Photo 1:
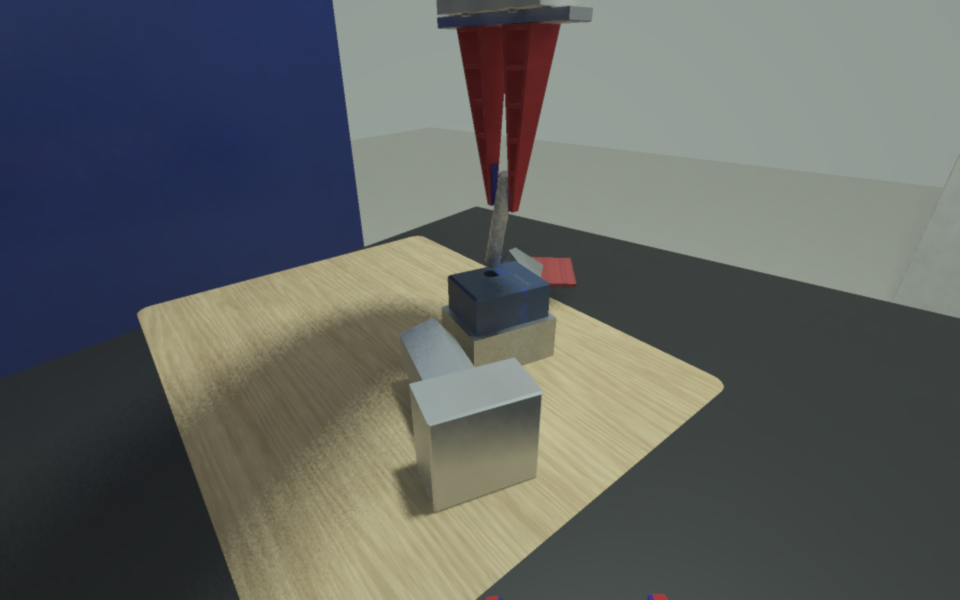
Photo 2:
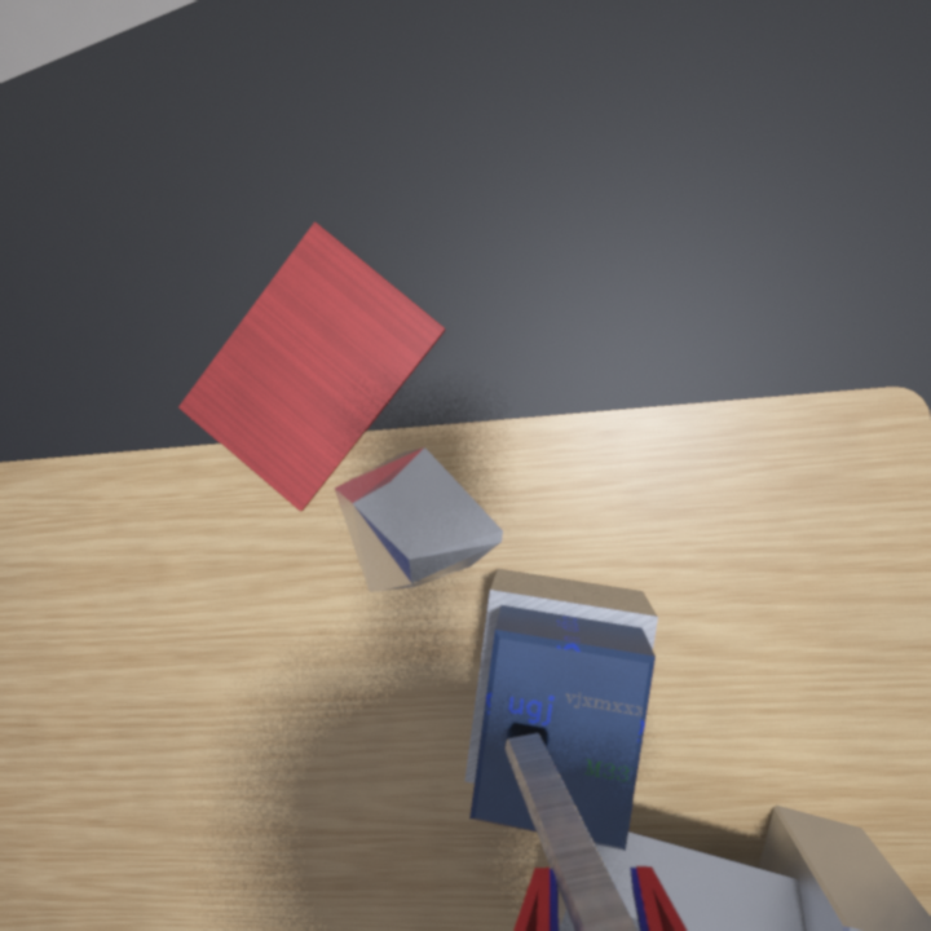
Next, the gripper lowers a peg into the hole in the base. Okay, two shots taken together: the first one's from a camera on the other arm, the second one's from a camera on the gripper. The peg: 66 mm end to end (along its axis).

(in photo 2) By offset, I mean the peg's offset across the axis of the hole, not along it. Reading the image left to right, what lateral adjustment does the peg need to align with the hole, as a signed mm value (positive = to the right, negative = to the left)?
+1.0 mm

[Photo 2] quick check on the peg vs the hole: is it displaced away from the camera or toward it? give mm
toward the camera, 0.9 mm

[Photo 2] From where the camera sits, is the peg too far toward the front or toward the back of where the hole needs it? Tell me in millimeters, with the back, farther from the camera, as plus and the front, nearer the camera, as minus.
-0.9 mm

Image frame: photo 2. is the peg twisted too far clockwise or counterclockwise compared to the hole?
counterclockwise

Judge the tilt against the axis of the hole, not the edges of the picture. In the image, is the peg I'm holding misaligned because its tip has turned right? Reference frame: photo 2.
No

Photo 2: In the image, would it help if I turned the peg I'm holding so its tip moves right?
Yes

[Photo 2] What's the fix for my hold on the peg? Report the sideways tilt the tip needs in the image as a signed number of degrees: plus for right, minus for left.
16°
